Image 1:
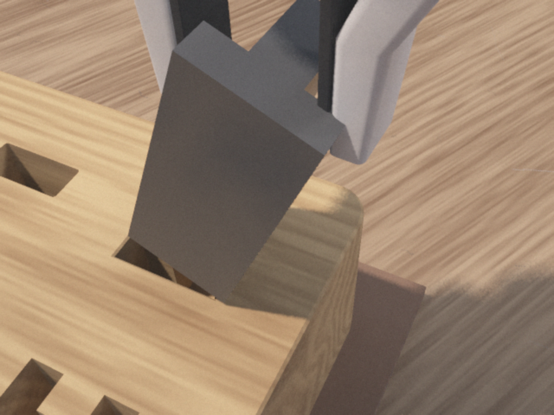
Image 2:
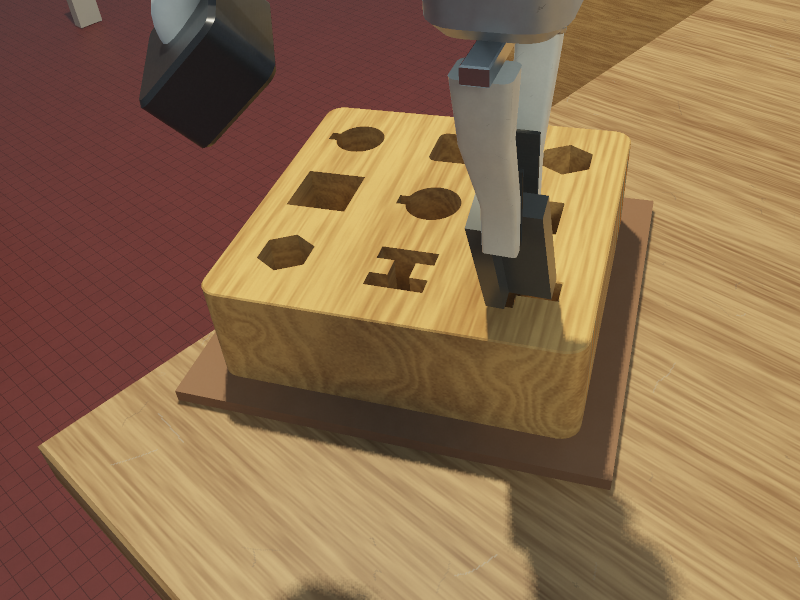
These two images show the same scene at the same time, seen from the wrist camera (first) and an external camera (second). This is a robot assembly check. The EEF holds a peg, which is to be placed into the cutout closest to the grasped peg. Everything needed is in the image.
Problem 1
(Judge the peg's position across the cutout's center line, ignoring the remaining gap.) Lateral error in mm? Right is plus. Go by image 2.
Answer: -2.1 mm

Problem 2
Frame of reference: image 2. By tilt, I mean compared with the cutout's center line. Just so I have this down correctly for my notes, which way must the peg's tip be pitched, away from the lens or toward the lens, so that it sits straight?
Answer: Toward

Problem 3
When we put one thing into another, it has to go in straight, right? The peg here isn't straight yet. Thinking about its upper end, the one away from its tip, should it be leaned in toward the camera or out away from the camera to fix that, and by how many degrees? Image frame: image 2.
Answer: Out away from the camera, 22 degrees.

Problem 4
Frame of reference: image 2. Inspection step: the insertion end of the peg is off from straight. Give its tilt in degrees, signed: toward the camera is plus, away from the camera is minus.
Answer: -22°

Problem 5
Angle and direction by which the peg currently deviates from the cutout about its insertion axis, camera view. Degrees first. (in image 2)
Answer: 3° clockwise

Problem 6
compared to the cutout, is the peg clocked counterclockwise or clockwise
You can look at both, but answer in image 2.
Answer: clockwise

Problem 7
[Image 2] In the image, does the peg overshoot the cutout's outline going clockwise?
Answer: Yes.

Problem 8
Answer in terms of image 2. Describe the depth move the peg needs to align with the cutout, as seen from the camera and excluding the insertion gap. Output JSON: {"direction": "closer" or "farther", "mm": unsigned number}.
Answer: {"direction": "farther", "mm": 5.1}

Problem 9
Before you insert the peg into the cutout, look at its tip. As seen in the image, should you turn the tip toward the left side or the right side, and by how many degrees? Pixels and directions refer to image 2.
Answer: The left side, 5 degrees
